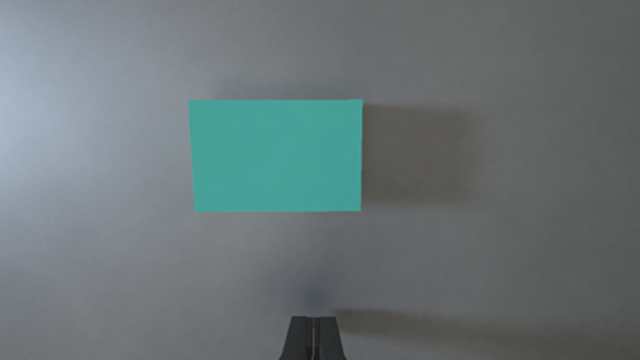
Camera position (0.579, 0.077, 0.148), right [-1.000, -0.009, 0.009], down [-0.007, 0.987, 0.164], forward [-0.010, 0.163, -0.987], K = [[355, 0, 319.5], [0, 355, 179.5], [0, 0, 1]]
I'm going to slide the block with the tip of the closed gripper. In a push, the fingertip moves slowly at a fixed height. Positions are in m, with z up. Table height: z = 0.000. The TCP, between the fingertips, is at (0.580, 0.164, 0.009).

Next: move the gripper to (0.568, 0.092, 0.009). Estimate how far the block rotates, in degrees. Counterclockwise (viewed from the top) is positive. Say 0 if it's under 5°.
29

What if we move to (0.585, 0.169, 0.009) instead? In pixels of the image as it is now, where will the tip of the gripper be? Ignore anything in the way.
(301, 338)
